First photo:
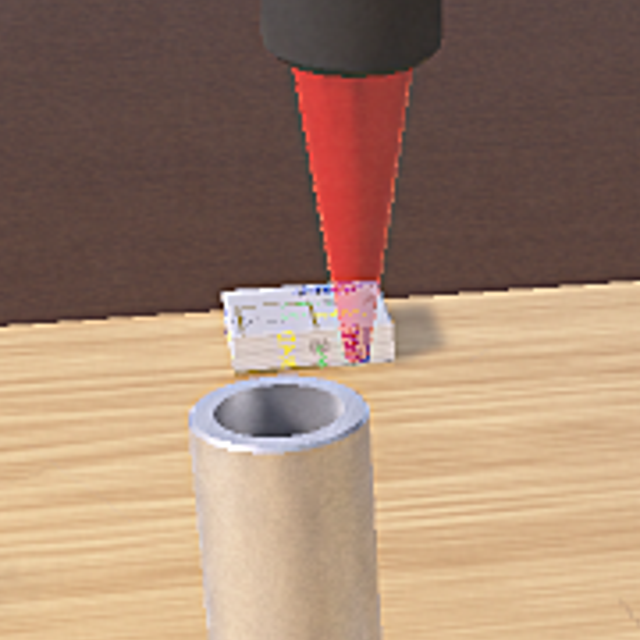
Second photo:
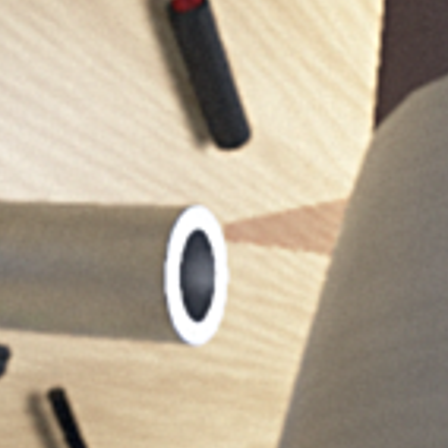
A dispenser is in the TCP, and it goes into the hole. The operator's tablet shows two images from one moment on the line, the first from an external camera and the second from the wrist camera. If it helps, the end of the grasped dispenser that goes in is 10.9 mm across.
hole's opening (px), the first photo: [278, 410]
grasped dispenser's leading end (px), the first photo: [356, 357]
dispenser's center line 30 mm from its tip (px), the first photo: [352, 48]
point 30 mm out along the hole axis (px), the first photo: [256, 107]
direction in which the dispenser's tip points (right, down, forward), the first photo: [-0.05, 0.85, 0.53]
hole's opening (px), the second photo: [198, 275]
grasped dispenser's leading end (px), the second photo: [225, 231]
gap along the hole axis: 7 mm
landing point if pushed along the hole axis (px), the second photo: [175, 230]
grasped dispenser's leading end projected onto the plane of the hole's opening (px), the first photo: [360, 422]

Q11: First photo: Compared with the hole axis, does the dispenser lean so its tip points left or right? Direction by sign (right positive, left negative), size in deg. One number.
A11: -2

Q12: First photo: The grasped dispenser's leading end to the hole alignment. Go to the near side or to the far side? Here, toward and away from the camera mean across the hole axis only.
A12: far side

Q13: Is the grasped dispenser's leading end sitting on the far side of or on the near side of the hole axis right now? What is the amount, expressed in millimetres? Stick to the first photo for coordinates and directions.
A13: near side, 4 mm

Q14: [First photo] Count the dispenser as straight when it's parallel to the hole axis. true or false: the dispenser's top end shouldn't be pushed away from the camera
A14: false

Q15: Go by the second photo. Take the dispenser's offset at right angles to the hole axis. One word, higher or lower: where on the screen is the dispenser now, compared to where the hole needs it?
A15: higher
